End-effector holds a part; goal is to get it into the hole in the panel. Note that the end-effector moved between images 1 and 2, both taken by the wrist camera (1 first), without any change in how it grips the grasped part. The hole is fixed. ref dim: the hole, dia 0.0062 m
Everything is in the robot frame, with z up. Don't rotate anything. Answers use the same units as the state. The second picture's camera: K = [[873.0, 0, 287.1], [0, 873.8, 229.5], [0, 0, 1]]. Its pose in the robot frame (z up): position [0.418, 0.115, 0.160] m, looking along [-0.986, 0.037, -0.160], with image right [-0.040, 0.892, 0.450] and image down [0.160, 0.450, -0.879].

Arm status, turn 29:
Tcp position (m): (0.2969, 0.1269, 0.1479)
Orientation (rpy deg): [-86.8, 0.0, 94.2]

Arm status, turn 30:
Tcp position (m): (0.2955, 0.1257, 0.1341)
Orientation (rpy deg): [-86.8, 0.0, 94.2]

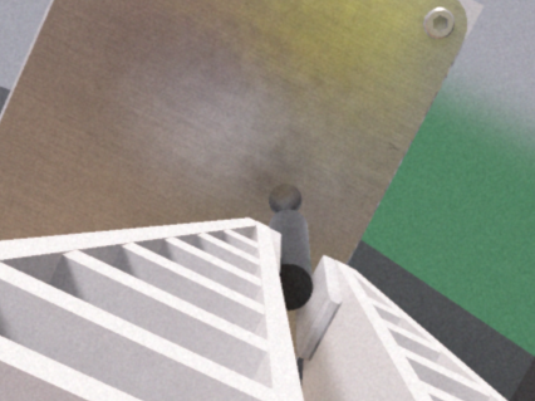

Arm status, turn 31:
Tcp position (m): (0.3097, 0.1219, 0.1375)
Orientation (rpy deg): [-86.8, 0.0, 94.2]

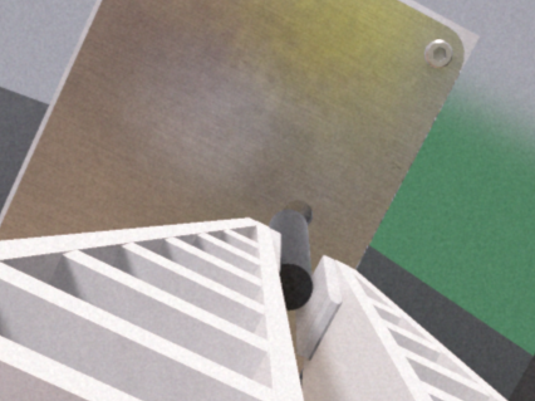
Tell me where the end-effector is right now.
(0.3097, 0.1219, 0.1375)
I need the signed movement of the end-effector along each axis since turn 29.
(0.0128, -0.0050, -0.0104)
